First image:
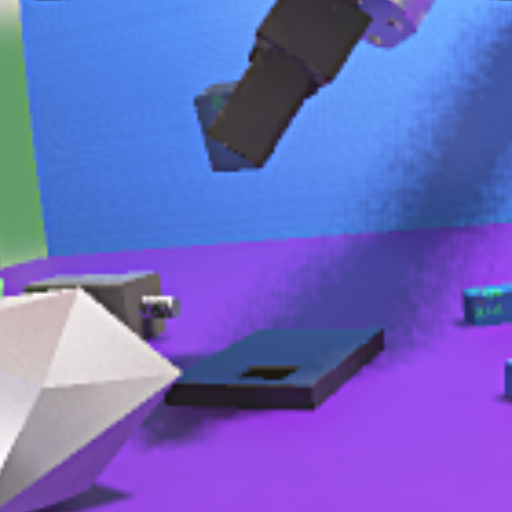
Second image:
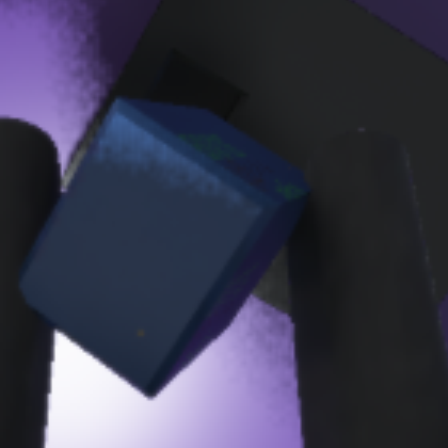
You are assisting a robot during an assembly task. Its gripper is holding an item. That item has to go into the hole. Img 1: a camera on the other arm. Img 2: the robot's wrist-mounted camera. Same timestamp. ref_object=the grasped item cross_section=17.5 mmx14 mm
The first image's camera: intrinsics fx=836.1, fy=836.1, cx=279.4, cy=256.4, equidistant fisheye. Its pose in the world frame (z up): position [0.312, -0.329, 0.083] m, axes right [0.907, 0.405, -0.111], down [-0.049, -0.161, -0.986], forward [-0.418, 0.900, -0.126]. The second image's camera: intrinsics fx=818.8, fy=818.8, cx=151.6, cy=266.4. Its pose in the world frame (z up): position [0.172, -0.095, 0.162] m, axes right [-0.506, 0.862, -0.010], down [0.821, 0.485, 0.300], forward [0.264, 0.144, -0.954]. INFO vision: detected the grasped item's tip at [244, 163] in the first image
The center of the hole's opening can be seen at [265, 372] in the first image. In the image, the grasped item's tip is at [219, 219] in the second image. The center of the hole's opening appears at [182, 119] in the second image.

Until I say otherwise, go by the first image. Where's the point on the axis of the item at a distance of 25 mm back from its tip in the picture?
[226, 93]

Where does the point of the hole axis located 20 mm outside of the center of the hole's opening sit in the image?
[259, 315]

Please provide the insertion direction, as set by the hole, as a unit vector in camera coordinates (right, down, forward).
[0.11, 0.99, 0.13]

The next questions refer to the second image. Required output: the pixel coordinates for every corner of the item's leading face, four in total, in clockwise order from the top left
[211, 120], [313, 187], [228, 315], [133, 249]

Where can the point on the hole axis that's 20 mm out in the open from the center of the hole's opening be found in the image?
[185, 135]

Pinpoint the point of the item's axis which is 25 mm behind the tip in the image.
[140, 249]

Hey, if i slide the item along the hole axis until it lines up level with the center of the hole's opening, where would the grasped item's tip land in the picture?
[193, 125]

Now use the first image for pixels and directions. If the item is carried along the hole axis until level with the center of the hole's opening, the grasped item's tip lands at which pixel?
[268, 370]

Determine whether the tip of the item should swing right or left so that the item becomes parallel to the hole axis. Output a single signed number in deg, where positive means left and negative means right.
7

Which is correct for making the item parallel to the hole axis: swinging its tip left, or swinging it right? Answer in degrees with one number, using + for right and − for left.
-7

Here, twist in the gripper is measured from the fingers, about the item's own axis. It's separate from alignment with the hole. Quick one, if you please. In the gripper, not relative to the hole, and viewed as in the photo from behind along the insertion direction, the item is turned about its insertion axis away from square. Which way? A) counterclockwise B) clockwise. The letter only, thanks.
B

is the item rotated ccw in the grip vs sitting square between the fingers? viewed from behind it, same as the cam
no

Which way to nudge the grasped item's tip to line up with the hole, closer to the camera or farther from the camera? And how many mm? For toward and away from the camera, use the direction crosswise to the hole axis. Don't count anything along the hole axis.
closer, 2.1 mm

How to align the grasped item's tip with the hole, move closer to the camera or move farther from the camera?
closer

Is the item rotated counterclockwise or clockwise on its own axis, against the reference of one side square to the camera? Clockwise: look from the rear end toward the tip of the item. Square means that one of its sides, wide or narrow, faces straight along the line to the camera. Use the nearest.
clockwise

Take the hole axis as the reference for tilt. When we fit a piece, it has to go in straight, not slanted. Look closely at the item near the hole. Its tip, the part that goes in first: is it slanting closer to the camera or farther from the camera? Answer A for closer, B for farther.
B

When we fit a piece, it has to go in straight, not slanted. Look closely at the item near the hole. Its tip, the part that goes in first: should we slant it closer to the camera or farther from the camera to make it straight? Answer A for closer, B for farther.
A

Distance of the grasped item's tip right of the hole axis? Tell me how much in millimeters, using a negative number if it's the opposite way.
1.0

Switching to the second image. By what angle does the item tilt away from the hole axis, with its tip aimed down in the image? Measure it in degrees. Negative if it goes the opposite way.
8

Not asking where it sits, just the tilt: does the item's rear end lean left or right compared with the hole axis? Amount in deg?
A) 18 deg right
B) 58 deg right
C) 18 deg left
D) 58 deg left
C

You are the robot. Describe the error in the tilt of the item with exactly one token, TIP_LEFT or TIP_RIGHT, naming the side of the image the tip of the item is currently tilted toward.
TIP_RIGHT
